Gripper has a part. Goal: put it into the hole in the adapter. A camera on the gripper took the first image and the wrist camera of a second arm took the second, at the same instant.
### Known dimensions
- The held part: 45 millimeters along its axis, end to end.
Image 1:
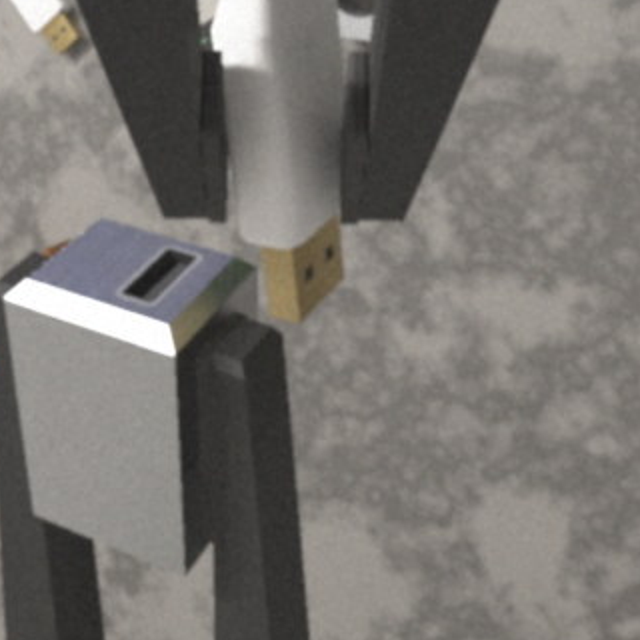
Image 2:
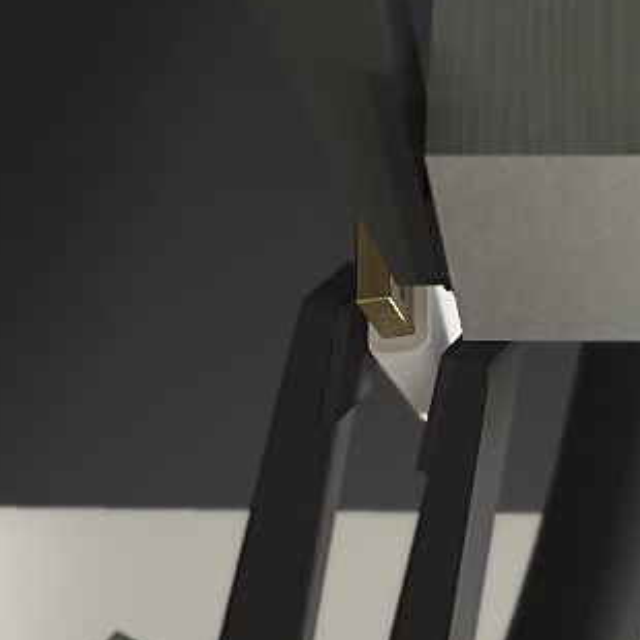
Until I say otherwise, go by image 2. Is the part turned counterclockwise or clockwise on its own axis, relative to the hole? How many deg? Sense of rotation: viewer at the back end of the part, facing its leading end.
Clockwise, 4°
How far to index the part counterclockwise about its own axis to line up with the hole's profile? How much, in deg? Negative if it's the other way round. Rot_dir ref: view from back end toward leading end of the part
4
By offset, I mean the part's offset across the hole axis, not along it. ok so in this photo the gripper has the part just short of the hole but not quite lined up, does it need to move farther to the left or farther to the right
farther to the right
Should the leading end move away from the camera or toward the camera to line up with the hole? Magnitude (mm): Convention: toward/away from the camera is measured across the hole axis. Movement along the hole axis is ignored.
Toward, 6.1 mm
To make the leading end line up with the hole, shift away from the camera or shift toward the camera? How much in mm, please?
Toward, 6.1 mm
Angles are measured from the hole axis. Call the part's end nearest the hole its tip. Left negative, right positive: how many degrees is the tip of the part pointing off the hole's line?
-8°
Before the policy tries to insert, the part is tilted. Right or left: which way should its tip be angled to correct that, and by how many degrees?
Right, 8 degrees
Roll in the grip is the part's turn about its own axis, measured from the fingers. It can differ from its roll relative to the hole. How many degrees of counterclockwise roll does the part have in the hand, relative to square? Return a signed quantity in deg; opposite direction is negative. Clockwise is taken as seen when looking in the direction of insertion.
-31
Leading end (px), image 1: (308, 298)
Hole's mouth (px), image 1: (160, 274)
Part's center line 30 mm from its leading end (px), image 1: (283, 80)
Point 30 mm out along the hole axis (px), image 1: (149, 73)
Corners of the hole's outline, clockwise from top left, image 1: (119, 293), (168, 247), (199, 257), (151, 303)
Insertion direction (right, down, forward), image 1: [0.00, 0.84, 0.54]
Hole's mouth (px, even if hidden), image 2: (543, 260)
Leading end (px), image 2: (372, 257)
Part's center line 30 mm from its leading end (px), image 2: (430, 347)
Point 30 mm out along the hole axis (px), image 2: (548, 354)
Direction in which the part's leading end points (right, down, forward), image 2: [-0.14, -0.39, -0.91]
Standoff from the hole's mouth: 2.2 mm
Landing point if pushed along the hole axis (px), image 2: (369, 248)
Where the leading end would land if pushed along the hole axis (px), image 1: (307, 311)
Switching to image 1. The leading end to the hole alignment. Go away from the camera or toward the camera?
Away
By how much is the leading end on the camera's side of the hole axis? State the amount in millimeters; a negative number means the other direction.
9.0
